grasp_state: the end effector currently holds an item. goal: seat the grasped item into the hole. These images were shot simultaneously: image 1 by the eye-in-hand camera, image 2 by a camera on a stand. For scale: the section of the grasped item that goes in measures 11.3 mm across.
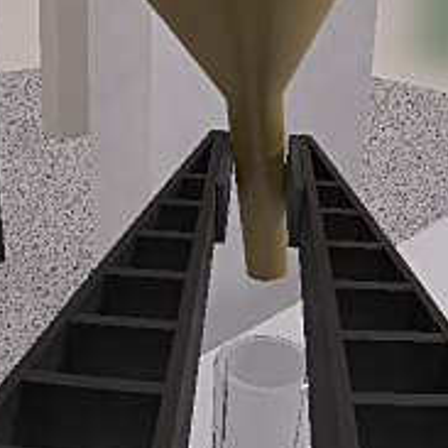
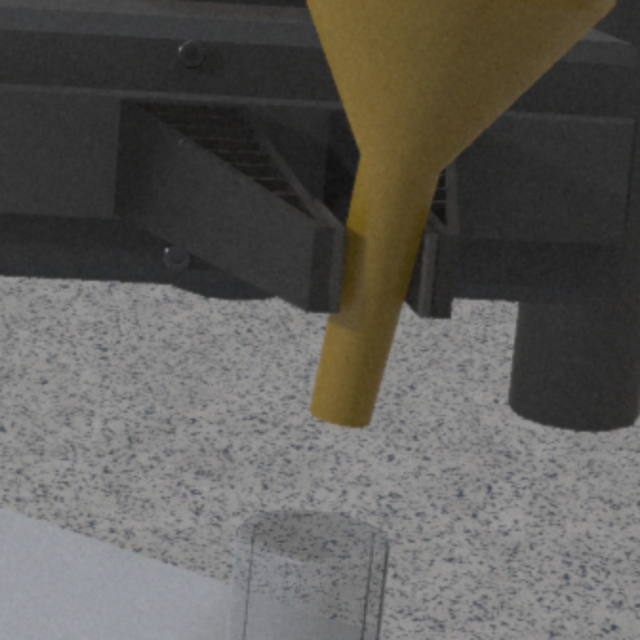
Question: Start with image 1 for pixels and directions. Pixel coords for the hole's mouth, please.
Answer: (266, 362)
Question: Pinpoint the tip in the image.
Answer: (267, 271)
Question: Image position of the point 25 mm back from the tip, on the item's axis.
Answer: (259, 159)
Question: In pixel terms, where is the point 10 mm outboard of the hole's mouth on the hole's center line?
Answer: (269, 324)
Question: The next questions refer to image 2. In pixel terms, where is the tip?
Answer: (339, 416)
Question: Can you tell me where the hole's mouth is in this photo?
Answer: (313, 535)
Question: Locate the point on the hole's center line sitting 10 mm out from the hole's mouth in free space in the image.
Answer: (319, 472)
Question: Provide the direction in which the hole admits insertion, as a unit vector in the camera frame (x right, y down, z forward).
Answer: [-0.07, 0.94, 0.32]
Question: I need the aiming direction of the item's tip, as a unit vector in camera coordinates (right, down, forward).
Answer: [-0.20, 0.93, 0.31]
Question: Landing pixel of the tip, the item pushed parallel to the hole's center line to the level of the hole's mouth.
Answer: (325, 548)
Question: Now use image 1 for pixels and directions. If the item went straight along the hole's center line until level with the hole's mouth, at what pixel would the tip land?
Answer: (261, 349)
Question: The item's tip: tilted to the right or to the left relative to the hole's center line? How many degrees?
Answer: 7° right
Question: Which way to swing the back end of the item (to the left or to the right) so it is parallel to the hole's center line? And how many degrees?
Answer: 7° right
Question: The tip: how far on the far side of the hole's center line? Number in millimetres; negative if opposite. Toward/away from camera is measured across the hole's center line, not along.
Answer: 4.9
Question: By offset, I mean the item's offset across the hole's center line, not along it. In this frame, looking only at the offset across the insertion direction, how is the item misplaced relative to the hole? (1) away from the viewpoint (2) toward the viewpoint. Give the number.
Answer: 1
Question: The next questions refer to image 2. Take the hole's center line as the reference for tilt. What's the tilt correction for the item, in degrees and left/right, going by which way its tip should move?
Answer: 7° right
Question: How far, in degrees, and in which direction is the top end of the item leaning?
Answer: 7° to the right
